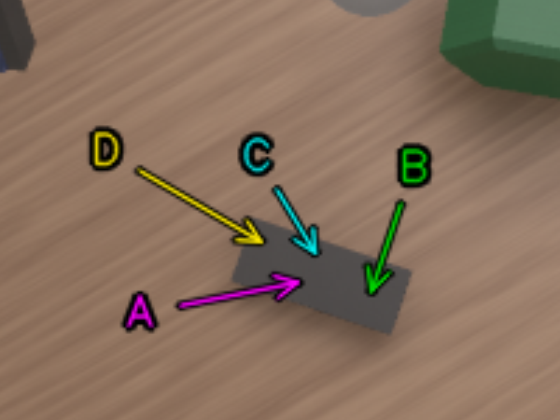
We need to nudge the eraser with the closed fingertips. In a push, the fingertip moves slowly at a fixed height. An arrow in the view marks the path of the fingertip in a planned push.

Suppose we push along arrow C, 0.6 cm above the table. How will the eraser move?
It slides, and turns counterclockwise by about 10° (seen from above).
